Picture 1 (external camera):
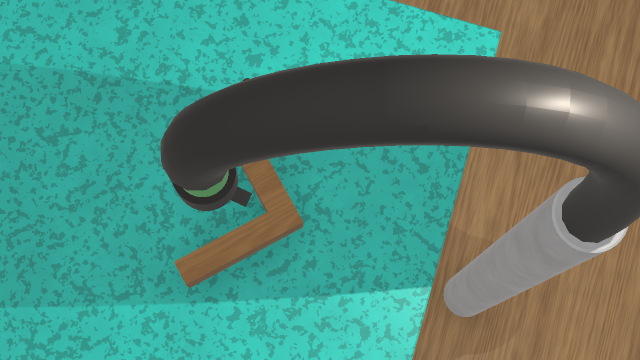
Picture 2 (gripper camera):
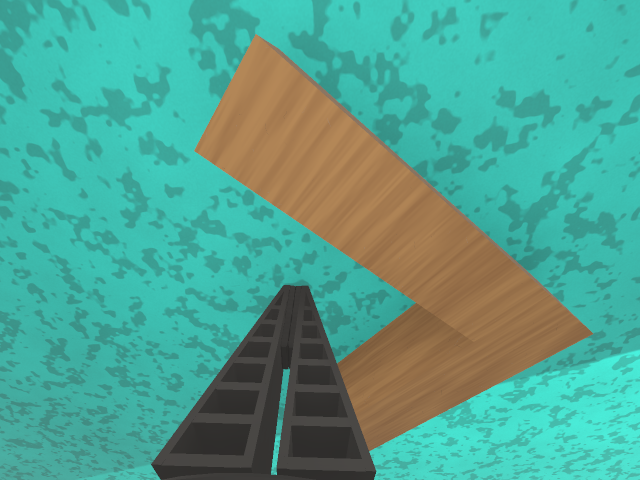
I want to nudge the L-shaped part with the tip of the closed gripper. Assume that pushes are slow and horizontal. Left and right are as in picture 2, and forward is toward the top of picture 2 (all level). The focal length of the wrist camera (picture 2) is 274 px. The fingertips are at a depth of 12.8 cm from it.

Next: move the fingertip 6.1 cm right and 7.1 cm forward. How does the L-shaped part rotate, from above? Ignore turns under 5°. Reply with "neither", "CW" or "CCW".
CW

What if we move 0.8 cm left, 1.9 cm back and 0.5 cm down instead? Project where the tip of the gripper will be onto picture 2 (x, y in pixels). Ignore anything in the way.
[284, 317]

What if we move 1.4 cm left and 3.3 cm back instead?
[273, 343]

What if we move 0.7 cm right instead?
[311, 296]

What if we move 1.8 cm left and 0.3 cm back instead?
[257, 300]
